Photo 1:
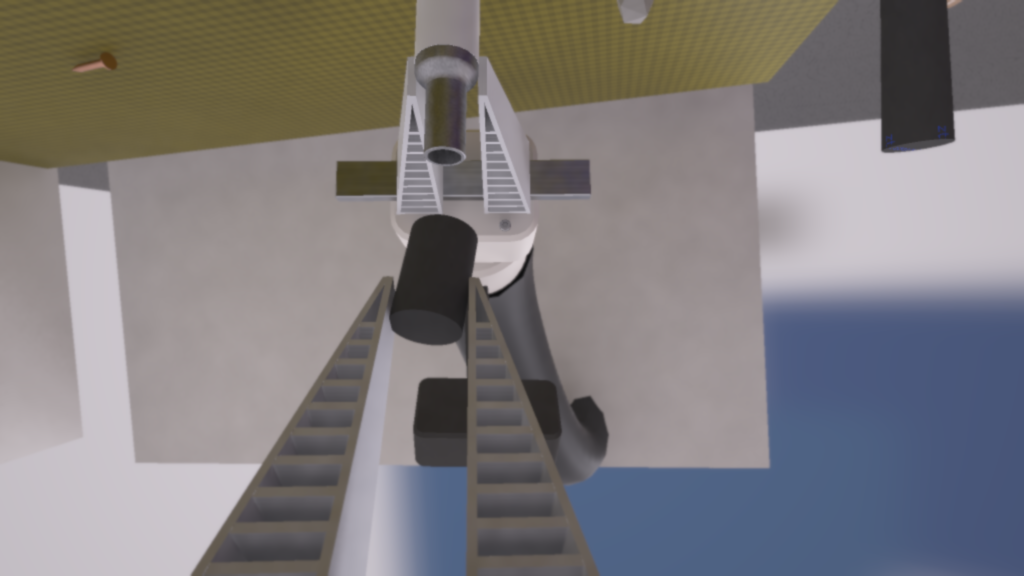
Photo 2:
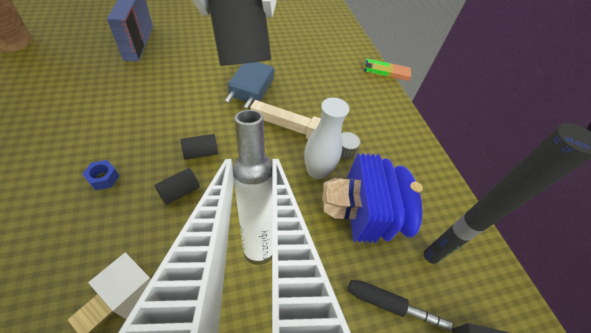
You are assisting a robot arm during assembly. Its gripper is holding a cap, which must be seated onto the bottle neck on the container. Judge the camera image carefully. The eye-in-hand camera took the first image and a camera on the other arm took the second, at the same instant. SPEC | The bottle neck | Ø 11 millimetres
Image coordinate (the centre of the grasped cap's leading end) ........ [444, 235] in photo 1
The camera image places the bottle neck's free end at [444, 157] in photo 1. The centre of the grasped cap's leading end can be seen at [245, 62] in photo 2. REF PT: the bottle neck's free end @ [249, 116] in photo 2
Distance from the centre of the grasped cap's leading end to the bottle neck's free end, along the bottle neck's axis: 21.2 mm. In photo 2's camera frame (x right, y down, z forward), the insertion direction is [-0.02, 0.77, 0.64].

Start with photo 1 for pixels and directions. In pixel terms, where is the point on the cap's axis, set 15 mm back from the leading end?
[434, 284]
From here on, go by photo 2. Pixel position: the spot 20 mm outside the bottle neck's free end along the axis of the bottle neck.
[245, 65]
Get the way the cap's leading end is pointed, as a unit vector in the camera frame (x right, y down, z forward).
[0.11, 0.93, 0.35]
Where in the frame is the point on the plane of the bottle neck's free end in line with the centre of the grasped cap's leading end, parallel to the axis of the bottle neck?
[250, 118]
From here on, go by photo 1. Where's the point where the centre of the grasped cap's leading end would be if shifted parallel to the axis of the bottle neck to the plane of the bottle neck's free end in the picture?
[446, 158]
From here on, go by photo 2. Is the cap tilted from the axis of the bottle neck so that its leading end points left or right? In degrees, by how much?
5° right
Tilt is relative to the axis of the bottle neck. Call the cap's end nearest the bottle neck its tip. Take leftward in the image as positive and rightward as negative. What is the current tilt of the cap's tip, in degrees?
-5°
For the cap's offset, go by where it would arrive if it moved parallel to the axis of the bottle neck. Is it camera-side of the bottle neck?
Yes.
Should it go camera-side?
No.
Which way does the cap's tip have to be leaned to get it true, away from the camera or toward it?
Away
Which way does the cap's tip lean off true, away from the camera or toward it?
Toward
